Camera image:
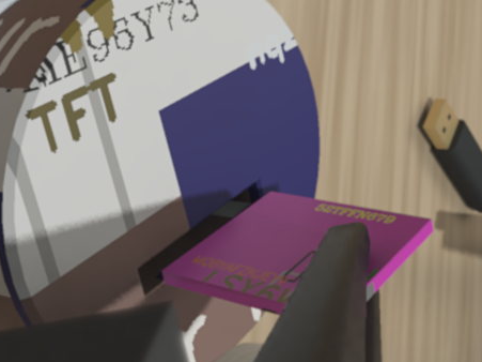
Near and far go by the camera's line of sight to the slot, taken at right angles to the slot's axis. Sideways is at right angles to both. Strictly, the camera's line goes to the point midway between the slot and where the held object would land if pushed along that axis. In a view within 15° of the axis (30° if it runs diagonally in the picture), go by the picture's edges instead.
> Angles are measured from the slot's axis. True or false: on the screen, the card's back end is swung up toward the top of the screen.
False
